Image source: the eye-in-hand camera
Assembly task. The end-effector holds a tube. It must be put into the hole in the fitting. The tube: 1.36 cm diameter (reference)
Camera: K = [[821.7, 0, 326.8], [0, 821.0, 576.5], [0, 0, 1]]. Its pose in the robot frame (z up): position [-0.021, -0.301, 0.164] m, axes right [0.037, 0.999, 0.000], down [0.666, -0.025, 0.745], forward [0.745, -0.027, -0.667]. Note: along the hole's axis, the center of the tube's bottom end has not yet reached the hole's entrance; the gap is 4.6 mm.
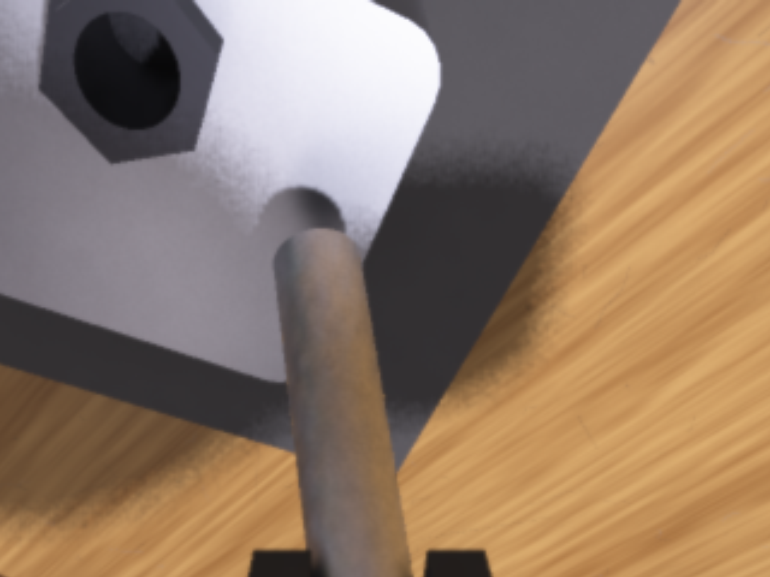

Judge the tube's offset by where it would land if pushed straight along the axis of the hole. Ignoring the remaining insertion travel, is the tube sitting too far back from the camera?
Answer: Yes.
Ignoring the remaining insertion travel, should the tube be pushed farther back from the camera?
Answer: No.
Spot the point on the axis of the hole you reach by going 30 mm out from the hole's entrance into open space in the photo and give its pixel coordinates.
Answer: (84, 162)
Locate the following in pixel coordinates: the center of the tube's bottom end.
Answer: (316, 262)
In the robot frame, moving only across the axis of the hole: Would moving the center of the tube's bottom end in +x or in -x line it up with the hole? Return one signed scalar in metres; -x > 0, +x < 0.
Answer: +0.026
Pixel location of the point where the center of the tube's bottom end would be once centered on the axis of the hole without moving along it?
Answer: (122, 85)
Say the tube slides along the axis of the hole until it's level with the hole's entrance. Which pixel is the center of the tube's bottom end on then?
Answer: (316, 247)
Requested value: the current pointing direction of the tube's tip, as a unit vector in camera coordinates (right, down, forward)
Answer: [-0.11, -0.92, 0.37]
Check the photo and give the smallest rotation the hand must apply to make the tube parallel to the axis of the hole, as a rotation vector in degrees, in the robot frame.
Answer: [6, -20, 0]
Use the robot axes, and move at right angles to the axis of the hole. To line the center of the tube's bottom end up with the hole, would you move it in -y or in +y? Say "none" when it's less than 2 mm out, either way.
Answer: -y
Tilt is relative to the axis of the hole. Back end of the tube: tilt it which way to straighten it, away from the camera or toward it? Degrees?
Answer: Toward the camera, 18°
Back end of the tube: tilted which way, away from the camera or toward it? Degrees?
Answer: Away from the camera, 18°
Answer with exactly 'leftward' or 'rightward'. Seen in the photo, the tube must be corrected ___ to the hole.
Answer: leftward
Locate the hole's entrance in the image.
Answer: (127, 73)
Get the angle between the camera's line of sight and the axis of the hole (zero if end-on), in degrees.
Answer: 20°
